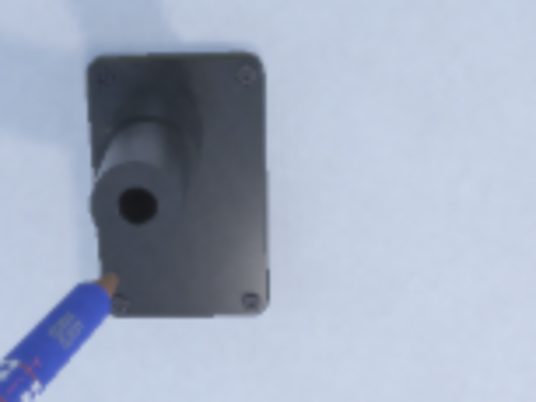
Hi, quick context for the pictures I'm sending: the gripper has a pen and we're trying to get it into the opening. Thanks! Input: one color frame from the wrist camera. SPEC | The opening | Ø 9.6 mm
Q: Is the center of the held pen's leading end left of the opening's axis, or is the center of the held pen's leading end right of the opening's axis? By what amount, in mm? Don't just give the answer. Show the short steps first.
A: Leading end at (118, 272), opening at (136, 206)
Gap along the axis ≈ 41.9 mm
Pushed straight in, it lands at (136, 207)
Its miss has a component of 0.2 px left
Scale that way ≈ 4.14 px/mm
Offset = 0.2 / 4.14 = 0.0 mm
So: 0.0 mm
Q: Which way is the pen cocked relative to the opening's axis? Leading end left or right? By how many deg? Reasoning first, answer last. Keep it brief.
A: Leading end at (118, 272)
50 mm back along its center line: (24, 373)
If it were straight, that would be at (88, 378)
The difference has a component of 62.7 px left
At about 5.7 px/mm, that's 62.7 / 5.7 = 11.0 mm
Its back end leans asin(11.0 / 50) = 13° that way, so its leading end points right
So: Right, 13°
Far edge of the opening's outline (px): (131, 224)
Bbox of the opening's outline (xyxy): [117, 188, 156, 225]
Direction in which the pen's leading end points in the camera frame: [0.24, -0.38, 0.89]
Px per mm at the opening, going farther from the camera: 3.9
